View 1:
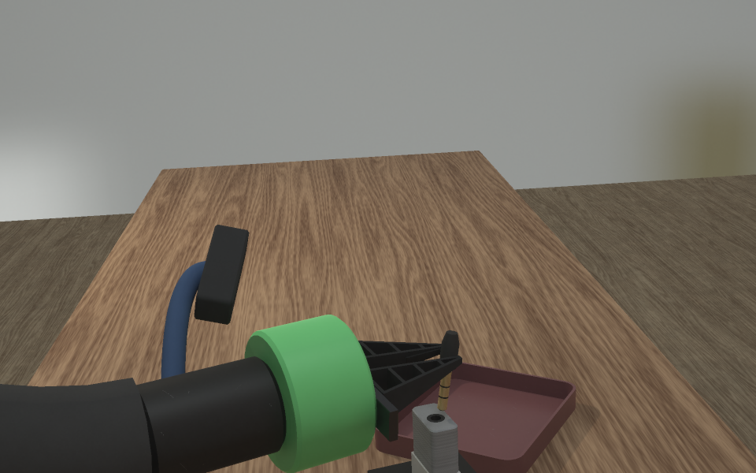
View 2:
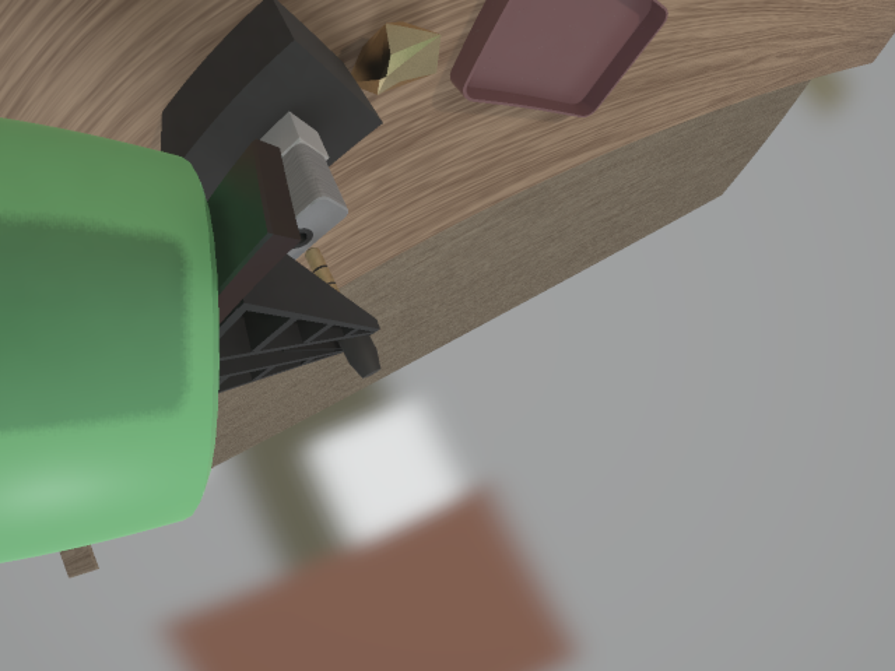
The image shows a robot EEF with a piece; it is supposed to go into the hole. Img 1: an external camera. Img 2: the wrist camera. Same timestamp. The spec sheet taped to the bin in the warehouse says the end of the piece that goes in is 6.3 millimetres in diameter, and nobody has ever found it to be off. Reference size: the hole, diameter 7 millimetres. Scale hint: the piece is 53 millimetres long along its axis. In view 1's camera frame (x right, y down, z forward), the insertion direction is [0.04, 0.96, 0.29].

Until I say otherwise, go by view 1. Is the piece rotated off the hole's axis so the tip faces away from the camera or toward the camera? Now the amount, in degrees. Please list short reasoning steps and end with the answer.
If it were straight, the piece would be seen about 63° from end-on
It's seen about 66° from end-on
Its back end leans 66 - 63 = 3° away from the camera, so its tip points toward the camera
Answer: toward, 3 degrees
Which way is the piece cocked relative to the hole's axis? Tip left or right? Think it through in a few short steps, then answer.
Tip at (441, 409)
50 mm back along its center line: (451, 337)
If it were straight, that would be at (439, 338)
The difference has a component of 11.6 px right
At about 1.57 px/mm, that's 11.6 / 1.57 = 7.4 mm
Its back end leans asin(7.4 / 50) = 9° that way, so its tip points left
Answer: left
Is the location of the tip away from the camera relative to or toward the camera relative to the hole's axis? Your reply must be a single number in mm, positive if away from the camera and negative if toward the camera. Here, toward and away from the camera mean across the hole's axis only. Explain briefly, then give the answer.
View 1: tip at (441, 409), hole at (435, 418)
View 2: tip at (311, 250), hole at (298, 238)
Let g be the gap along the axis, d the offset away from view 1's camera, and s the offset to the right in view 1
s ≈ 4.1 mm
In view 1 it looks 5.5 mm out along the axis: 0.89 g + 0.46 d = 5.5
In view 2 it looks 2.9 mm across the axis (right is positive): 0.98 d + 0.19 s = 2.9
Solving: g = 5.1 mm, d = 2.2 mm
Answer: 2.2
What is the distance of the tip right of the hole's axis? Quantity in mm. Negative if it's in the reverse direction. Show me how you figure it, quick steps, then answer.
Tip at (441, 409), hole at (435, 418)
Gap along the axis ≈ 5.1 mm
Pushed straight in, it lands at (441, 416)
Its miss has a component of 6.3 px right
Scale that way ≈ 1.54 px/mm
Offset = 6.3 / 1.54 = 4.1 mm
Answer: 4.1
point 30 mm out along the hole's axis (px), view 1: (434, 375)
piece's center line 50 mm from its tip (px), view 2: (367, 365)
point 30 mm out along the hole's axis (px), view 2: (323, 302)
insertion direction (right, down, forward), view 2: [-0.45, -0.86, 0.25]
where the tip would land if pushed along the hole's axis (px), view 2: (307, 240)
